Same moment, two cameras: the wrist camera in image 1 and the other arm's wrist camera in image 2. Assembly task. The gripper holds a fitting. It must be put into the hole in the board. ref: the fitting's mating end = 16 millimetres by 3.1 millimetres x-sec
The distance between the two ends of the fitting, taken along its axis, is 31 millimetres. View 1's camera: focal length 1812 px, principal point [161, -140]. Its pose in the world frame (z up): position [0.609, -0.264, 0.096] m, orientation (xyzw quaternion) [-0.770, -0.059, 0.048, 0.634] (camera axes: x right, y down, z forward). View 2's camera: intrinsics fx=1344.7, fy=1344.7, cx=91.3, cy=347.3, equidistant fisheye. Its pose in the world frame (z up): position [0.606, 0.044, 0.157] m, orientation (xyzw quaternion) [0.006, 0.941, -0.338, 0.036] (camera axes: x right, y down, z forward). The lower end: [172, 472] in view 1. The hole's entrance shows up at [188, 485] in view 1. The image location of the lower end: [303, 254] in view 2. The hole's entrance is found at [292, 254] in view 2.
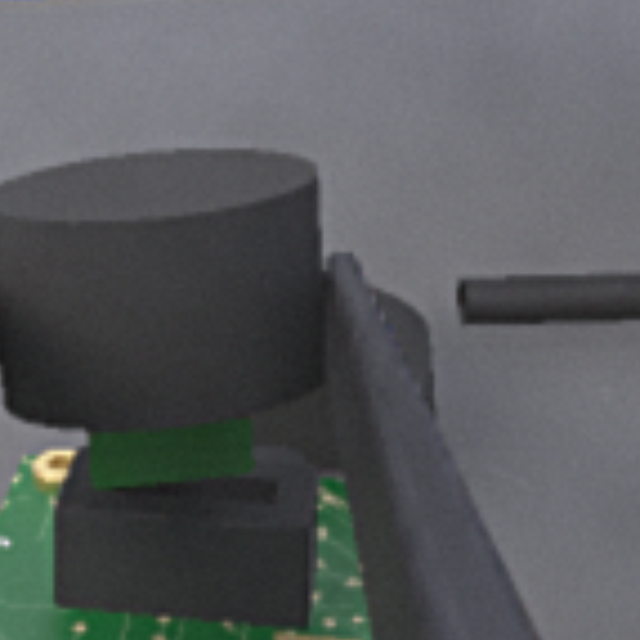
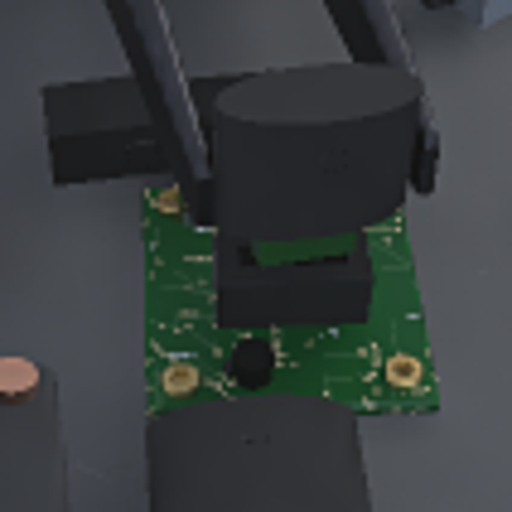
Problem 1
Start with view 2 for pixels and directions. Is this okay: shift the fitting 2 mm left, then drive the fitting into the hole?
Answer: Not yet. Tilt the fitting's top 2° left and 5° closer to the camera, pivoting on its lower end. Roll it 13° clockwise, as seen from its top. Then make that move, and push it straight in.
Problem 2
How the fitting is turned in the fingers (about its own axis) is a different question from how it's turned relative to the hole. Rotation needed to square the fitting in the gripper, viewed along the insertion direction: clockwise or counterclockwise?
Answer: Clockwise
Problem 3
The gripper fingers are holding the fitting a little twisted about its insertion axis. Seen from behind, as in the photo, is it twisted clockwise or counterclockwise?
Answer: Counterclockwise
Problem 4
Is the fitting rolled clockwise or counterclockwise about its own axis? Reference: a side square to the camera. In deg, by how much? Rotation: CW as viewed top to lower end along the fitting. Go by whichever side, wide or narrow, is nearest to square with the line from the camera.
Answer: 23° counterclockwise
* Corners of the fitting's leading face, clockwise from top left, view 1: [94, 472], [246, 455], [250, 473], [96, 489]
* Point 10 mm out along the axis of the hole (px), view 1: [188, 390]
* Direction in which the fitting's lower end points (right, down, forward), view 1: [0.06, 0.96, 0.27]
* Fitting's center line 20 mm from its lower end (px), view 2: [315, 153]
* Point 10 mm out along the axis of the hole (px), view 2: [295, 210]
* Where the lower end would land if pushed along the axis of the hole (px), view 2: [303, 257]
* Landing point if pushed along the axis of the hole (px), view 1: [172, 480]
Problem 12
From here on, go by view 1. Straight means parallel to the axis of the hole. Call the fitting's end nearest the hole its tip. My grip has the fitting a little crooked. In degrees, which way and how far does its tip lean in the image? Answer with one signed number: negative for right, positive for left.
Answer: -4°
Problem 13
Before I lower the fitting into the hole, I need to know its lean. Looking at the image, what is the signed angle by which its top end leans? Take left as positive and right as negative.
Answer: 4°
